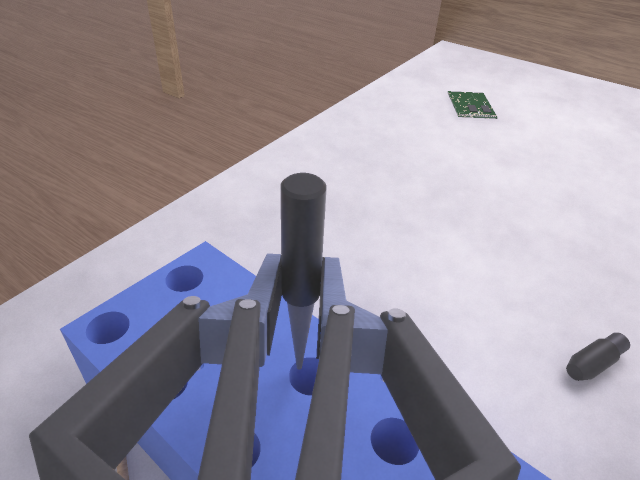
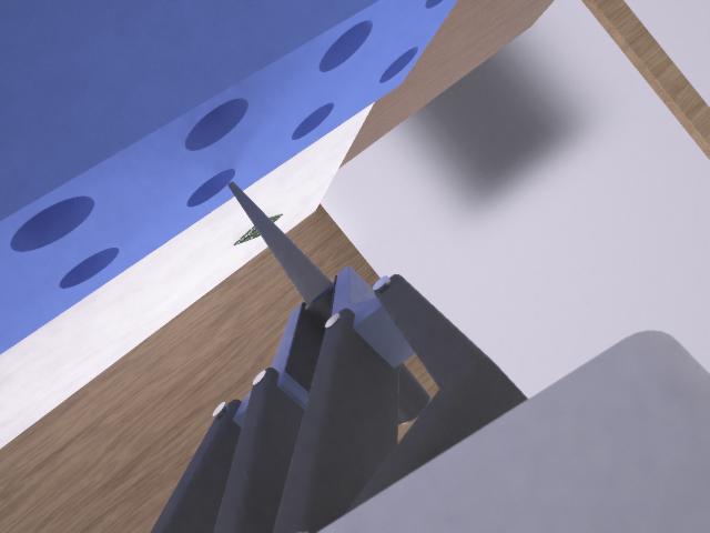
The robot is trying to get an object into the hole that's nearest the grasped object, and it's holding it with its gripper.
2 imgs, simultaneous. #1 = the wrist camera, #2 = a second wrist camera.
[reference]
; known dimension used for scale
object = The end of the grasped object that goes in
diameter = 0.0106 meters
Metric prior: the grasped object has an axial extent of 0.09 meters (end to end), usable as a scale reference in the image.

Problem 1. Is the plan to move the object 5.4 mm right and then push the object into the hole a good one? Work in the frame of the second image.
Not yet. That move goes the wrong way. Shift the object 5.4 mm left. Then slide it straight in.
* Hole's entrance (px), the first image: (311, 375)
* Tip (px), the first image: (299, 367)
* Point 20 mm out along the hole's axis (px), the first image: (312, 345)
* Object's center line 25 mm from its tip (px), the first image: (300, 328)
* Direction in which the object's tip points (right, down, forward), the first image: [-0.04, 0.76, 0.65]
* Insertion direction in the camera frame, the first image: [-0.04, 0.76, 0.65]
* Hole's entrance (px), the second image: (211, 188)
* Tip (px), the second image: (230, 183)
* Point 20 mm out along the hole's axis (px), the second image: (252, 239)
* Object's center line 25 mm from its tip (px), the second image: (281, 246)
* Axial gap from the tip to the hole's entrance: 2.3 mm
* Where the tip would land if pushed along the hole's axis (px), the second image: (225, 177)
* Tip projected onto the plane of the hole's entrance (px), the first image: (299, 370)
